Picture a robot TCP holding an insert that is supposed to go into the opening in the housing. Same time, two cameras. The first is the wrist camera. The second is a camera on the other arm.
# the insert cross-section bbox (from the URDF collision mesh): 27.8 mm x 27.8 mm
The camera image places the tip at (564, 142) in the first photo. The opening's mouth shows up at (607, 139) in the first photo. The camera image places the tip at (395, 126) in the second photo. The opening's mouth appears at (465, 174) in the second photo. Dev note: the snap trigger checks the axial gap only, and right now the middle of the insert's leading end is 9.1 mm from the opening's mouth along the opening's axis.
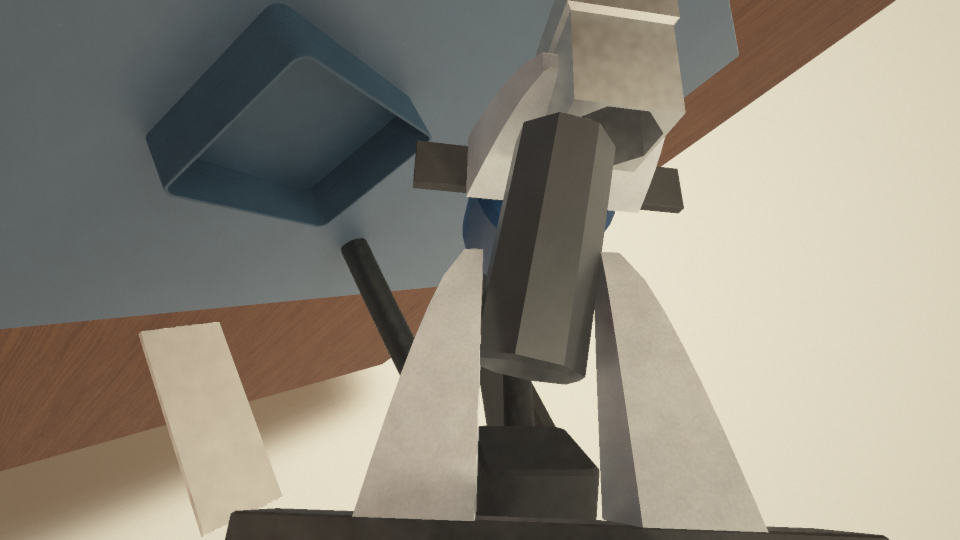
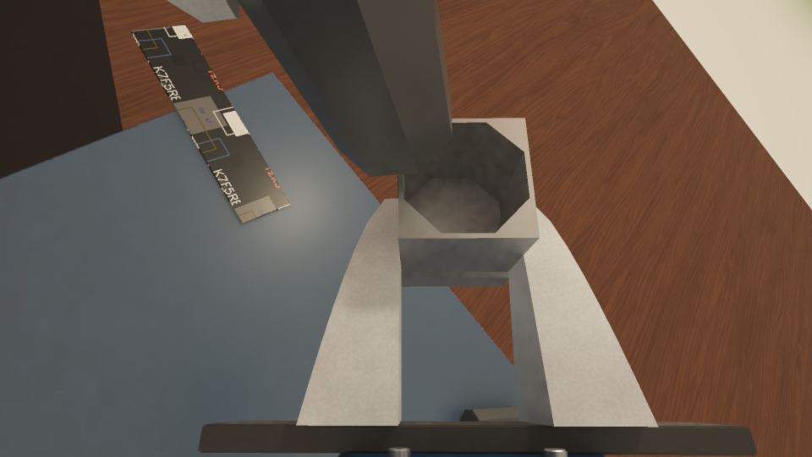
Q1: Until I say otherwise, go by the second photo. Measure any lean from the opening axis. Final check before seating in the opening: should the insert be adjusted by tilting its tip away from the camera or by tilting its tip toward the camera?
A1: It should be adjusted by tilting its tip 2° toward the camera.
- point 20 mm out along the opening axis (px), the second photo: (476, 130)
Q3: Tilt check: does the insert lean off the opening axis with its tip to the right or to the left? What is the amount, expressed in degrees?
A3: 10° right
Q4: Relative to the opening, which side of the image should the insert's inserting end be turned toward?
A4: Left
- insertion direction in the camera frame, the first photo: [0.03, -0.94, 0.33]
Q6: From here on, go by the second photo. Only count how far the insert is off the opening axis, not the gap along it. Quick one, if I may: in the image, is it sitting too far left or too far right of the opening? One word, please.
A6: left
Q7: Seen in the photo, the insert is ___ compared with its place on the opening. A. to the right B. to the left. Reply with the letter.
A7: B
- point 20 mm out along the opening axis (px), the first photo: (611, 194)
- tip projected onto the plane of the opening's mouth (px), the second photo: (396, 146)
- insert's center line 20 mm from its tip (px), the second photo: (373, 70)
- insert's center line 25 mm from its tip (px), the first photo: (551, 215)
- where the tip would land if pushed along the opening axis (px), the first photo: (563, 117)
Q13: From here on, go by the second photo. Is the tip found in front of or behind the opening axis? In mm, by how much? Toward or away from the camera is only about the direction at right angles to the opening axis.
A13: 7.0 mm behind
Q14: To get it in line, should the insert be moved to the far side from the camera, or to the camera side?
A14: To the camera side, 7.0 mm.
